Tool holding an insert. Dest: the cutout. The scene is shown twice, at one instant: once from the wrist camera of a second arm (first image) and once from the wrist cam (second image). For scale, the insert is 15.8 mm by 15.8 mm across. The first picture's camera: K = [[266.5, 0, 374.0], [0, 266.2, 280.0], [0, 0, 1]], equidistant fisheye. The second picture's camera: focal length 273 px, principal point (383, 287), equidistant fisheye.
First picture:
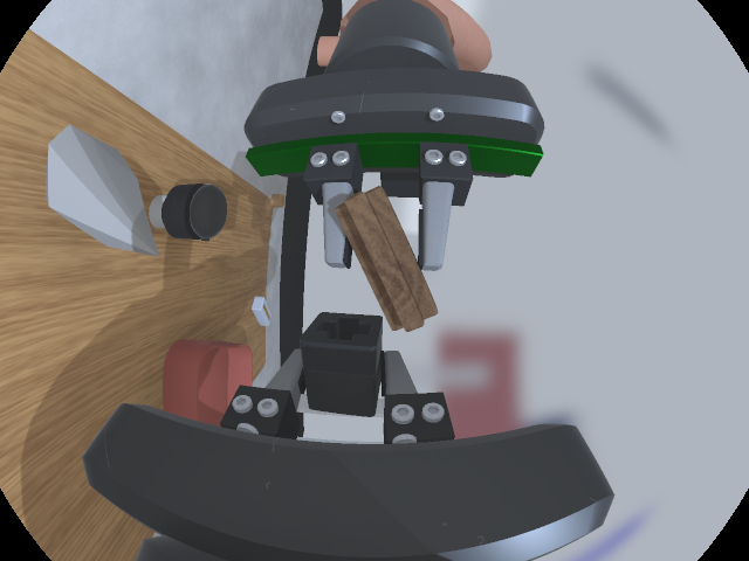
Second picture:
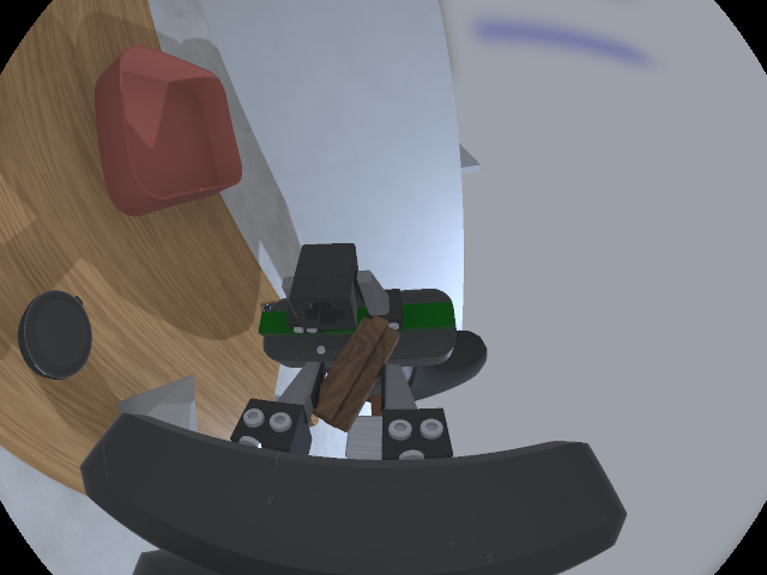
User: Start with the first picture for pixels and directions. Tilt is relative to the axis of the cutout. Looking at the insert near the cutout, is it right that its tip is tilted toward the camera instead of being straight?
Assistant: Yes

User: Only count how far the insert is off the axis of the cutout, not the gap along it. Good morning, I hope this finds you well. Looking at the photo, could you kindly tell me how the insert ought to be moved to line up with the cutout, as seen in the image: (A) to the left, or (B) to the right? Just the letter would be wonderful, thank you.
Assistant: A

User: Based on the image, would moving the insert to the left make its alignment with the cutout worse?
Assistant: No

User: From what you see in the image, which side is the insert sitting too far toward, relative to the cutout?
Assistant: The right

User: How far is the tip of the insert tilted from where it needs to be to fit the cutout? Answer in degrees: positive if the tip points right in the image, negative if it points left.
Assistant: +26.0°

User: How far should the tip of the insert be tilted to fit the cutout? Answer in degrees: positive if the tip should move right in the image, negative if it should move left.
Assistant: -26.0°

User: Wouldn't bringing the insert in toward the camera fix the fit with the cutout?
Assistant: No

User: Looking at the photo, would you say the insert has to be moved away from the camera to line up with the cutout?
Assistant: Yes
